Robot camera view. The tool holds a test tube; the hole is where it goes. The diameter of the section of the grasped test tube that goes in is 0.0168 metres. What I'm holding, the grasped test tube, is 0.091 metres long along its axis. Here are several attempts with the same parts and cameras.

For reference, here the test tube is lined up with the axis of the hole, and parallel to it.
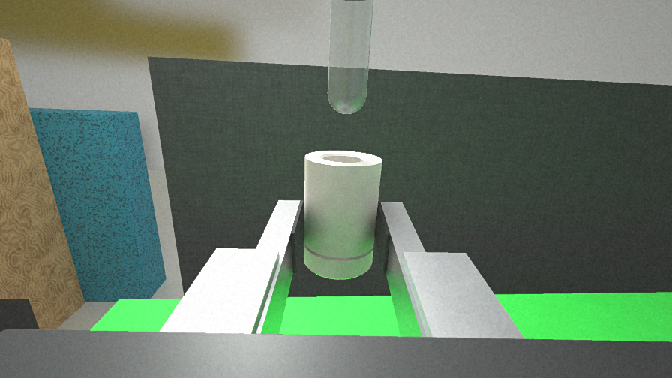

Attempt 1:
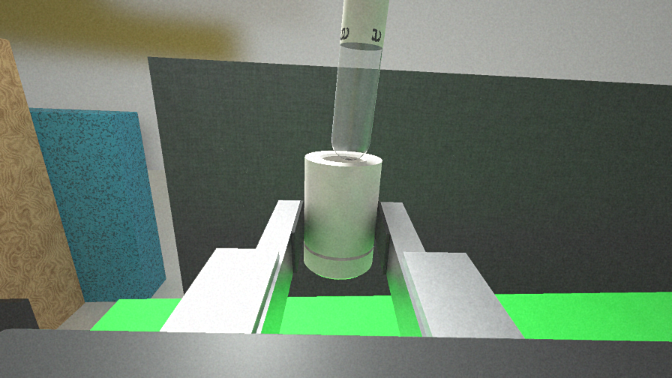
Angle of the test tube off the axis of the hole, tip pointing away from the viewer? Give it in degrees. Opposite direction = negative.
0.9
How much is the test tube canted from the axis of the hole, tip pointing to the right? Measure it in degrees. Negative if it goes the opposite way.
-2.8
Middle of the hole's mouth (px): [343, 157]

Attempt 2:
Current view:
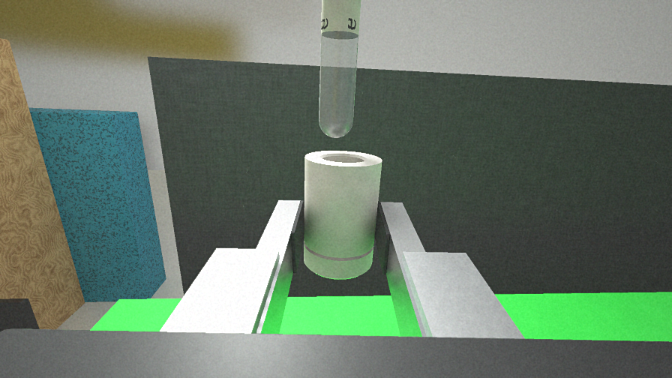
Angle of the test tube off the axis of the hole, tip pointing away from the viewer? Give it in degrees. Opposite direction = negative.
0.0
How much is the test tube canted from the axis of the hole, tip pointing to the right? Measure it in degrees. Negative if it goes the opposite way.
0.0
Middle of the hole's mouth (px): [343, 157]

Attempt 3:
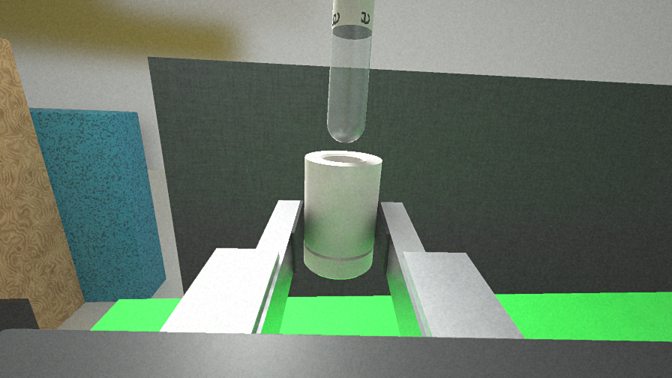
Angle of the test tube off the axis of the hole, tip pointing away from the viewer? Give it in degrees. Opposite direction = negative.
-7.0
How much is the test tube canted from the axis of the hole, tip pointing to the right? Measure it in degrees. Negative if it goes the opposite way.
-0.5
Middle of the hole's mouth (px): [343, 157]

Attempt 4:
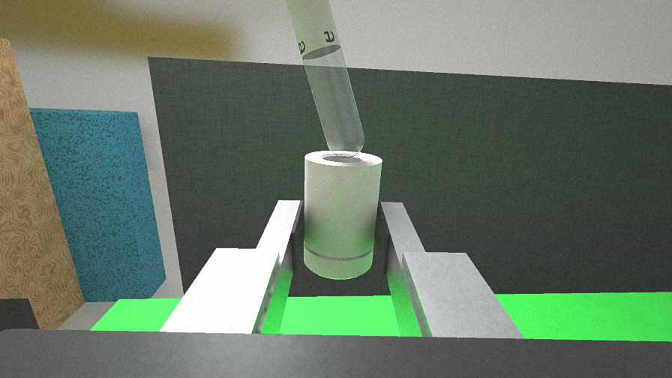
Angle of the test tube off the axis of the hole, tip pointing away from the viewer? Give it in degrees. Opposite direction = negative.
-1.5
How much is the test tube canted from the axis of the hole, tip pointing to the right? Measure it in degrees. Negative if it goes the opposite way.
18.9
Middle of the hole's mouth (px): [343, 157]
